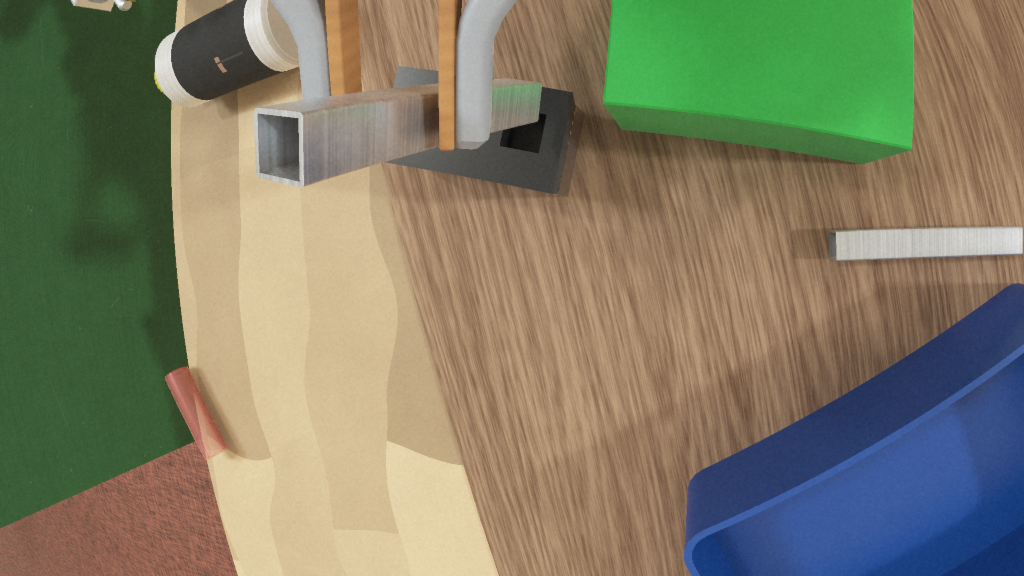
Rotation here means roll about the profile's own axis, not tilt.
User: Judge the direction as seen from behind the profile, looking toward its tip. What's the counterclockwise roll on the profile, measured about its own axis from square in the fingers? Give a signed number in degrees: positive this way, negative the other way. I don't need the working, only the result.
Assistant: -3
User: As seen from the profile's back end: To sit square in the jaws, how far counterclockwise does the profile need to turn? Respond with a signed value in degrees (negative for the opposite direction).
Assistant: 3
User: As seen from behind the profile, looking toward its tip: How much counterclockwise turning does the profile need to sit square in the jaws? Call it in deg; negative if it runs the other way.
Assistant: 3
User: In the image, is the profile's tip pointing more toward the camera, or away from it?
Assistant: away
